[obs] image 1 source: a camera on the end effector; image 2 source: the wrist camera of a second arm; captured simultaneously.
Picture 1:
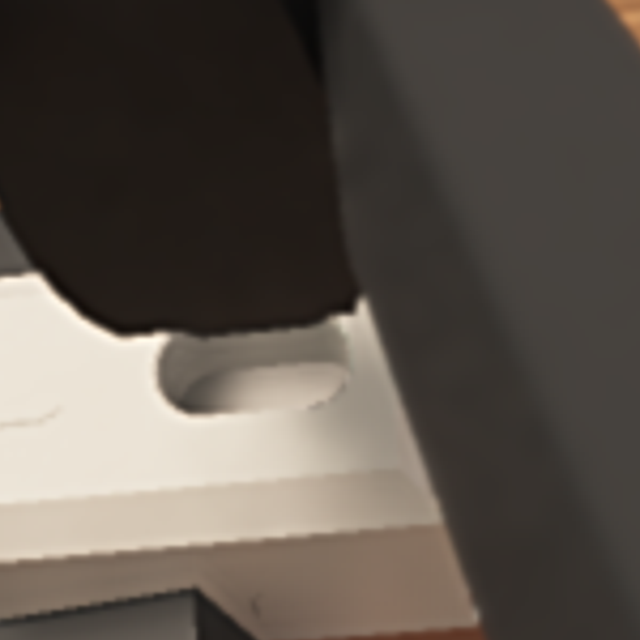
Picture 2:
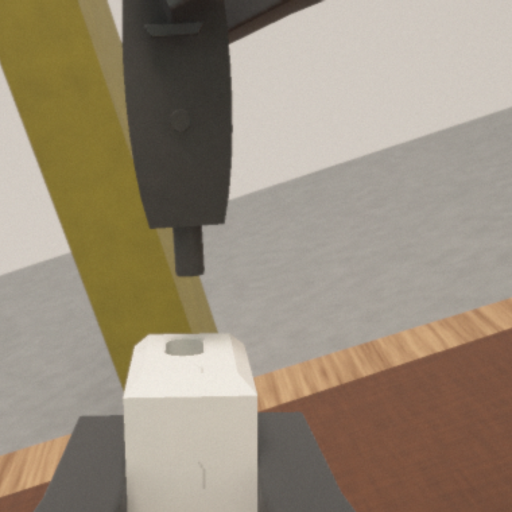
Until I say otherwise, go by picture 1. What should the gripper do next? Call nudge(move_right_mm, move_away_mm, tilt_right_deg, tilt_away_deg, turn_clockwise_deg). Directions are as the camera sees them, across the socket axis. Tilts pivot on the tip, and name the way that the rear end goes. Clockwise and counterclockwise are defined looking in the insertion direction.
nudge(-1.1, 1.2, 0, -3, 0)
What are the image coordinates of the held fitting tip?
[255, 299]
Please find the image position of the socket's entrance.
[252, 363]
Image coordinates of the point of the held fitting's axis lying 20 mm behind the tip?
[170, 64]
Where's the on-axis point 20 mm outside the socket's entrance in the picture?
[179, 168]
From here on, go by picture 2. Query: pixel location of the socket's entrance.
[184, 346]
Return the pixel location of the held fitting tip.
[190, 271]
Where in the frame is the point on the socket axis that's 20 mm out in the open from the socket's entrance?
[181, 171]
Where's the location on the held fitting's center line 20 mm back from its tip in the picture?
[178, 91]
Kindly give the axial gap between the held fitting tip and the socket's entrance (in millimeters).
8.6 mm
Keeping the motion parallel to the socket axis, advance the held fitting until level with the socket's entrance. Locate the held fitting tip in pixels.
[191, 343]
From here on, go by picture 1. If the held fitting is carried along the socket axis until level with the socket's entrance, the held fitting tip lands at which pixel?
[283, 377]
